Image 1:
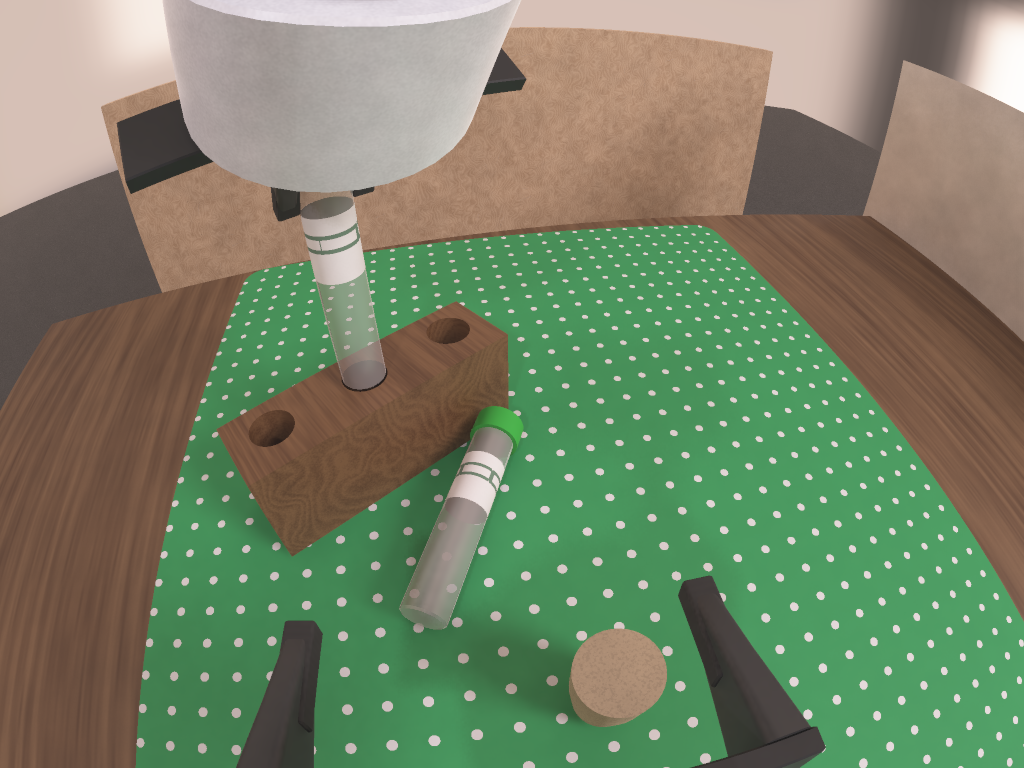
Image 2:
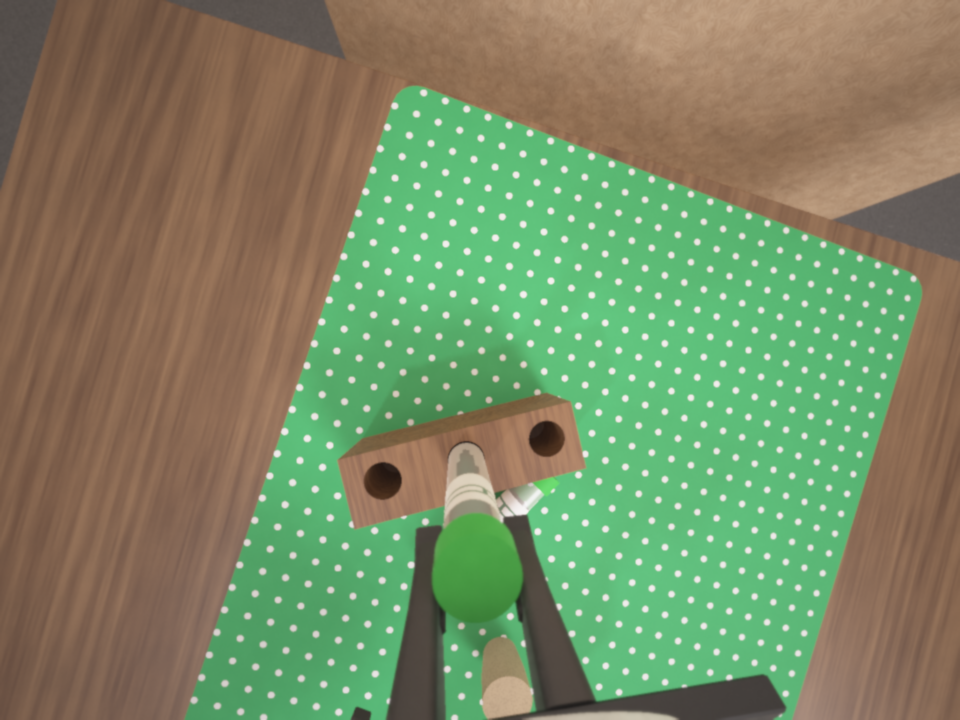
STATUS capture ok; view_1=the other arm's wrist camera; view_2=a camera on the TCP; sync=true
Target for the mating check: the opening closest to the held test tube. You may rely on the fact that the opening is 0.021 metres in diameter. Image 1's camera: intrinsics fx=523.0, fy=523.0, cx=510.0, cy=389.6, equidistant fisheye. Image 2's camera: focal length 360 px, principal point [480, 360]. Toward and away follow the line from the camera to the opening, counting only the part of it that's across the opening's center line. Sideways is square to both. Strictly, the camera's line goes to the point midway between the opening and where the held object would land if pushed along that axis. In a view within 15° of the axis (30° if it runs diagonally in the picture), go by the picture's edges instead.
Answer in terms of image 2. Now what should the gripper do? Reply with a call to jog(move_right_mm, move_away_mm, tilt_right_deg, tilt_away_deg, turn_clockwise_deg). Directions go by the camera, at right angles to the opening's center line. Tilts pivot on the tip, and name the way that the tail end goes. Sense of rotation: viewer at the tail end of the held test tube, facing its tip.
jog(0.0, -0.3, 0, 0, 0)
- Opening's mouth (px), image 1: [364, 375]
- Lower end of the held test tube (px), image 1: [364, 375]
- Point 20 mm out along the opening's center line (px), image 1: [355, 339]
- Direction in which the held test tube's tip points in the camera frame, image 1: [0.01, 0.73, 0.69]
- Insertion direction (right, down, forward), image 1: [0.00, 0.73, 0.68]
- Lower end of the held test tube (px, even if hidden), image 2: [466, 460]
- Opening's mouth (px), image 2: [466, 459]
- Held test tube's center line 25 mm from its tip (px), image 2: [467, 474]
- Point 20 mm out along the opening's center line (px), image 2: [467, 470]
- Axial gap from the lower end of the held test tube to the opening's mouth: 0.2 mm
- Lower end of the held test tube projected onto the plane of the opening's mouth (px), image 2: [466, 460]
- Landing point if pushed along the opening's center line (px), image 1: [364, 375]
